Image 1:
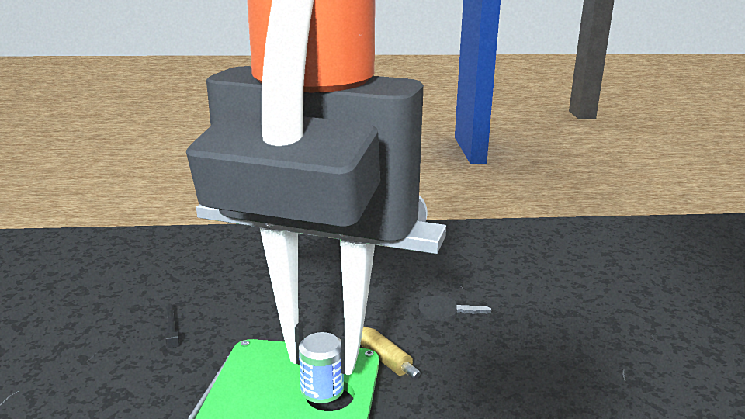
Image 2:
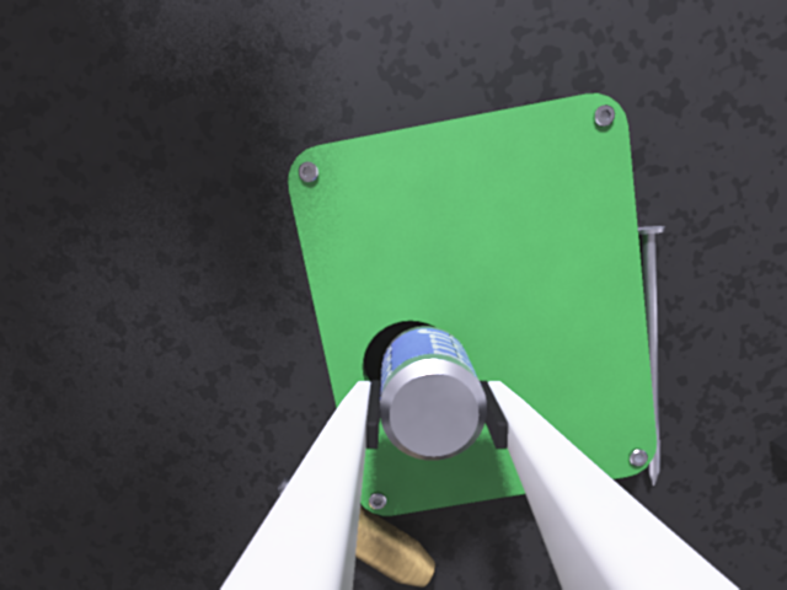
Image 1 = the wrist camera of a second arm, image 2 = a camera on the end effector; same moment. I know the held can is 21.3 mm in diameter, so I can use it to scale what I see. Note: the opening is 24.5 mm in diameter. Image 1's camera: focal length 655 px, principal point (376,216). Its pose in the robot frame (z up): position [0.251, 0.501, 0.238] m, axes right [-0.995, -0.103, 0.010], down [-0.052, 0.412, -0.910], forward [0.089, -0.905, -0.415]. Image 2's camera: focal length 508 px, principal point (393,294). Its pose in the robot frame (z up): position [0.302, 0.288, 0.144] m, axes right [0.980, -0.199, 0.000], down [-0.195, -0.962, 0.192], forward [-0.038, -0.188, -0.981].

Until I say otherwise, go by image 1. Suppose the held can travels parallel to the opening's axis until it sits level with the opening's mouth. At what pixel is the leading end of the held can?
(322,394)
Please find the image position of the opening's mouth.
(330,394)
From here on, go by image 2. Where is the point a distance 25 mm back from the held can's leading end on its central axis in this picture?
(432,405)
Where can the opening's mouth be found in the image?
(410,367)
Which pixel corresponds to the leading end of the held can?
(424,365)
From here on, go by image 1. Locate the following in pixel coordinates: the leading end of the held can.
(322,391)
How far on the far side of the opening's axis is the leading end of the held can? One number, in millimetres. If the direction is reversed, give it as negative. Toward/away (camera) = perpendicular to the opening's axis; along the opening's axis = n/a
0.5
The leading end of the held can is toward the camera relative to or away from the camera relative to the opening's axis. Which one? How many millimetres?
away, 0.5 mm
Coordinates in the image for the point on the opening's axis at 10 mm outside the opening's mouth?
(329,378)
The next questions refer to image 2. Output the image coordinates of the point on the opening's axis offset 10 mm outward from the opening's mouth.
(411,381)
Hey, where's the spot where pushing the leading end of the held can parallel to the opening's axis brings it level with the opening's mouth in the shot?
(424,363)
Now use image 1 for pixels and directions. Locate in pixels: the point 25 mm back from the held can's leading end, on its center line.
(321,350)
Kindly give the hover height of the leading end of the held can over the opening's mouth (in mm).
1.5 mm
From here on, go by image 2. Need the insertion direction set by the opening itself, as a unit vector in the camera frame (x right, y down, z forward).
[0.00, -0.19, 0.98]
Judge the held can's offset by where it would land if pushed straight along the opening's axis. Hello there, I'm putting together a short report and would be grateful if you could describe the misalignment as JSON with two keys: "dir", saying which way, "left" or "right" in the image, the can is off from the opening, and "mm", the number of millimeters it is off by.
{"dir": "right", "mm": 3.7}
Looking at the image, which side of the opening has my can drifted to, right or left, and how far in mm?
Right, 3.7 mm
